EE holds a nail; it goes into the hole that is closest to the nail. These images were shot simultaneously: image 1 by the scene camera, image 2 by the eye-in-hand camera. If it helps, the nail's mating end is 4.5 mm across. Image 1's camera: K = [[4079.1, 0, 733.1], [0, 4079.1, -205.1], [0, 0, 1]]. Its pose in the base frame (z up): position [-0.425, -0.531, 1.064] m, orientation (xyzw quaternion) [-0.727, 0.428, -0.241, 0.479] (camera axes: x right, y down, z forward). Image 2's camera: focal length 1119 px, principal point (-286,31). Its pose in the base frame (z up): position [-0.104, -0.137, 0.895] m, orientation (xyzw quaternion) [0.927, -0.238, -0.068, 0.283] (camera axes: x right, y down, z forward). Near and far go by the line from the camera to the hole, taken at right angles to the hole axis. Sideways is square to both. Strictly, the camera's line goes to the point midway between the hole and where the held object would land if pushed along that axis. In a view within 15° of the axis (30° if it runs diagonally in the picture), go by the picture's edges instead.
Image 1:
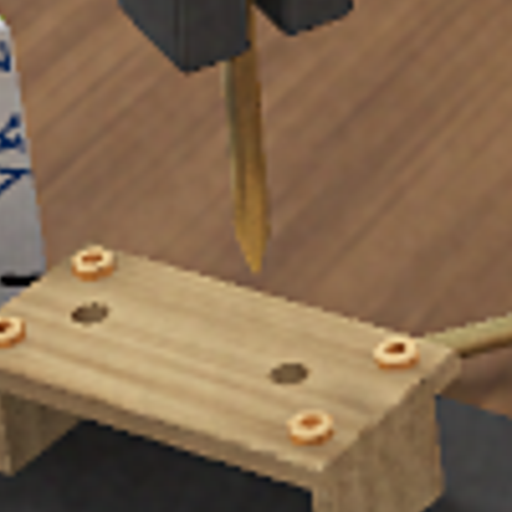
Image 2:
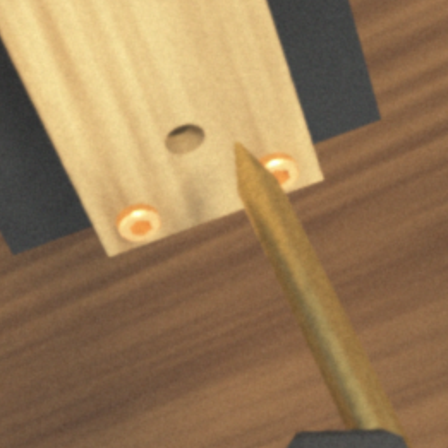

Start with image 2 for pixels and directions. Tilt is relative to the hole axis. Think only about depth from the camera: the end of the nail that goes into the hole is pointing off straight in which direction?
Toward the camera

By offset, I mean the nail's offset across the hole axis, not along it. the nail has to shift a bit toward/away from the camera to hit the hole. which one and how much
away, 6.4 mm

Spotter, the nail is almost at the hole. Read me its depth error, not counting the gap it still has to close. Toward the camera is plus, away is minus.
+6.4 mm

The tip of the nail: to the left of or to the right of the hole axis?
right

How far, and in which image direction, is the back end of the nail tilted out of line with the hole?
5° to the left

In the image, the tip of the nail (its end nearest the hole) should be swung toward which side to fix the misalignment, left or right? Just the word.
left

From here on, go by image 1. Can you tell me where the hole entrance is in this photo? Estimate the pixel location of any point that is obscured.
(289,374)

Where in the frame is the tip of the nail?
(255,273)

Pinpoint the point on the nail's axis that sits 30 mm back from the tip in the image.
(241,79)

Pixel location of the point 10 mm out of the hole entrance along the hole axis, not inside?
(280,306)

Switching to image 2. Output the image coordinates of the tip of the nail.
(237,143)

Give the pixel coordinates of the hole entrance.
(184,139)

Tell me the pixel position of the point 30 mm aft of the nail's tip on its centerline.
(348,375)

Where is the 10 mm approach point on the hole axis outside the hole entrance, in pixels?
(214,192)

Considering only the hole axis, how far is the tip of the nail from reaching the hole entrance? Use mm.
10.6 mm

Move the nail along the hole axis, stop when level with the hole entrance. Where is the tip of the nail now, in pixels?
(202,88)

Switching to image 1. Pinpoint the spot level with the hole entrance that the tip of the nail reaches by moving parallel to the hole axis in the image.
(265,344)

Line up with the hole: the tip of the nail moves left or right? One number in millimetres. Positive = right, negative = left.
2.5

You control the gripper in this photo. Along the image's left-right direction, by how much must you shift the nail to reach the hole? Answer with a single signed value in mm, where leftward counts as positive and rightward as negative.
-2.5 mm
